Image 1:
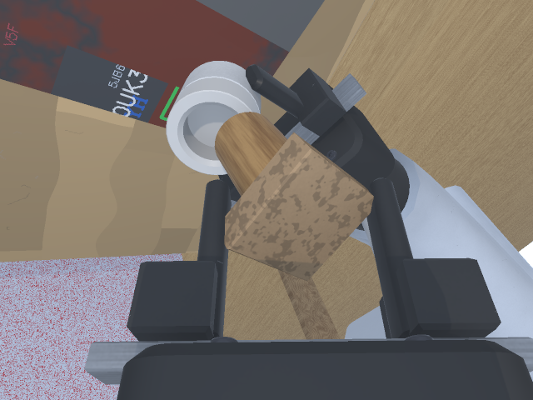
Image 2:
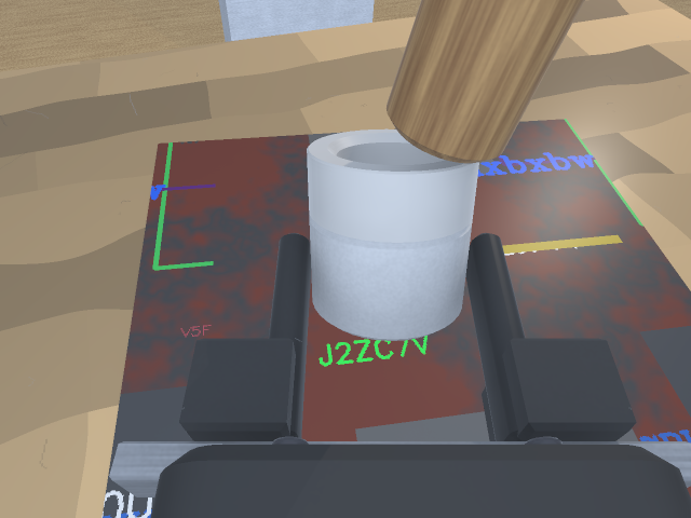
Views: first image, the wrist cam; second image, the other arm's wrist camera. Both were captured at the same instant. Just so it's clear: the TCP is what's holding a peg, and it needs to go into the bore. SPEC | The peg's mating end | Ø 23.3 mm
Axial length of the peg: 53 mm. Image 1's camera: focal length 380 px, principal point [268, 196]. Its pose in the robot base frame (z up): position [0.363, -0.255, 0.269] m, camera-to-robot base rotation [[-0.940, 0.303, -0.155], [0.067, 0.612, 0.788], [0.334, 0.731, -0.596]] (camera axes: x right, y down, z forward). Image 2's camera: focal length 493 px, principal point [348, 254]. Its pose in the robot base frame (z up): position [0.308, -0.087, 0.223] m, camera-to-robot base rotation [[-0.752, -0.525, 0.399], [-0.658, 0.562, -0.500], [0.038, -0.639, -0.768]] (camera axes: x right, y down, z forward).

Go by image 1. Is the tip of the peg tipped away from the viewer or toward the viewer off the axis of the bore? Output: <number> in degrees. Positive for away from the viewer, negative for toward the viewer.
5

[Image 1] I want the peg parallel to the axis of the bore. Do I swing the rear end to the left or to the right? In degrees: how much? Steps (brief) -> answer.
Tip at [243, 139]
50 mm back along its center line: [304, 218]
If it were straight, that would be at [235, 227]
The difference has a component of 67.1 px to the right
At about 3.71 px/mm, that's 67.1 / 3.71 = 18.1 mm
Its rear end leans asin(18.1 / 50) = 21° that way, so its tip points to the left
Answer: Left, 21 degrees

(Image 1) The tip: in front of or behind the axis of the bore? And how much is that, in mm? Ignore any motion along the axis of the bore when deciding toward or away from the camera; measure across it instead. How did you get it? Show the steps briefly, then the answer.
Image 1: tip at [243, 139], bore at [213, 136]
Image 2: tip at [441, 133], bore at [392, 147]
Let g be the gap along the axis, d the offset away from image 1's camera, and s the offset to the right in image 1
s ≈ 11.4 mm
In image 1 it looks -1.5 mm out along the axis: 0.46 g + 0.88 d - 0.07 s = -1.5
In image 2 it looks 2.7 mm out along the axis: 0.97 g - 0.14 d - 0.2 s = 2.7
Solving: g = 4.7 mm, d = -3.2 mm
Answer: In front, 3.2 mm
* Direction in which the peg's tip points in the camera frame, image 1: [-0.38, -0.54, 0.75]
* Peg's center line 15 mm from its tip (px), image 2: [475, 56]
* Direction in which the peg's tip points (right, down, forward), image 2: [-0.25, 0.71, 0.65]
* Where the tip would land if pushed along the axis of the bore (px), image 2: [439, 157]
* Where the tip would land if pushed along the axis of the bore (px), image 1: [244, 134]
